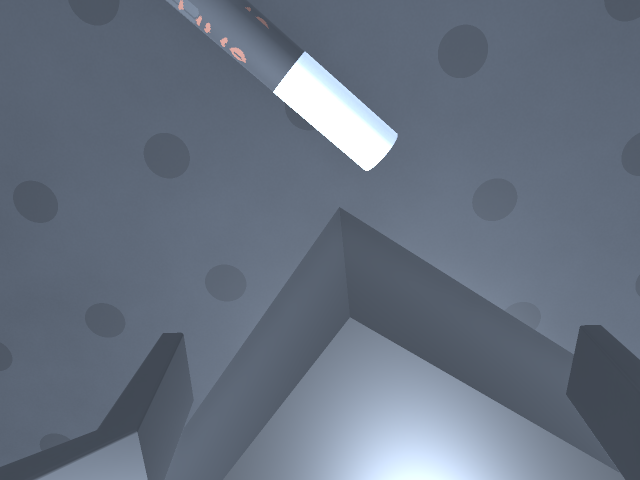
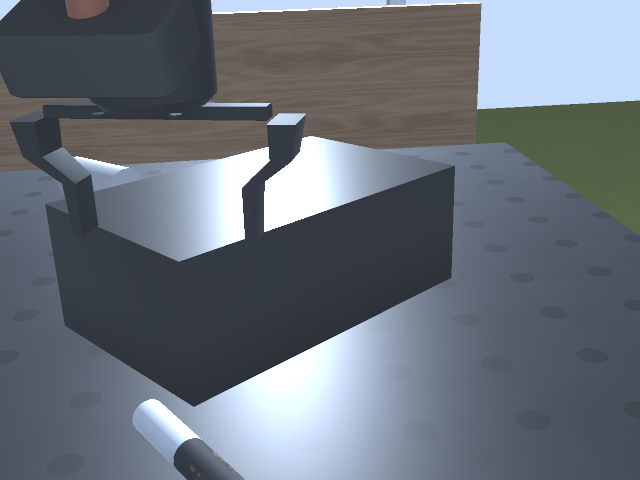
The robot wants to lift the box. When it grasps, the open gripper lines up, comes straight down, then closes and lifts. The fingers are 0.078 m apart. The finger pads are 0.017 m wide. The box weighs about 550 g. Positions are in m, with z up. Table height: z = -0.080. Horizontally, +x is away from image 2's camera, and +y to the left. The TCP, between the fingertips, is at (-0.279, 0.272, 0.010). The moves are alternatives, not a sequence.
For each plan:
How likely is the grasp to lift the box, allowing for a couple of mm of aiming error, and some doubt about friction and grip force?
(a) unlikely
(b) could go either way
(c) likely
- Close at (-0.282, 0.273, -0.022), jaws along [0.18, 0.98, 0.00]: a
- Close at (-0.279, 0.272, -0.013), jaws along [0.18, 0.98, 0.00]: a
